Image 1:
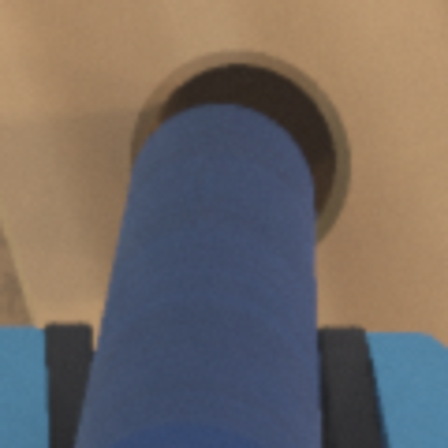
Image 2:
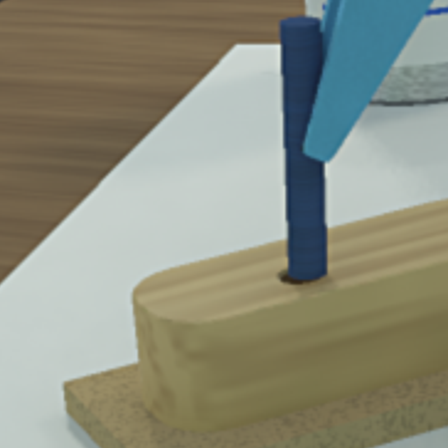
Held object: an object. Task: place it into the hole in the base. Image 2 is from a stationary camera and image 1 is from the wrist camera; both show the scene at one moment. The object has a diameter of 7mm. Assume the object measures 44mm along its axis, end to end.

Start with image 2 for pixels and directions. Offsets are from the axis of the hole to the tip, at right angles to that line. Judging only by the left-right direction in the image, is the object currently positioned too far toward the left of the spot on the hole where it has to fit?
No
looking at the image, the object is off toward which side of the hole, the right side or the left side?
the right side
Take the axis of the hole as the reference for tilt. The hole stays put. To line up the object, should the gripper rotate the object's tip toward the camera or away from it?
Rotate the tip 3° away from the camera.
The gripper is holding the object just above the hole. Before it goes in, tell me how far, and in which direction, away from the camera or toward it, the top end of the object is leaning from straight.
3 degrees, away from the camera
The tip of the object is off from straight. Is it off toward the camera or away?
toward
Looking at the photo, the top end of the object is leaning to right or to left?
right
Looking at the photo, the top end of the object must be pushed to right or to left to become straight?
left
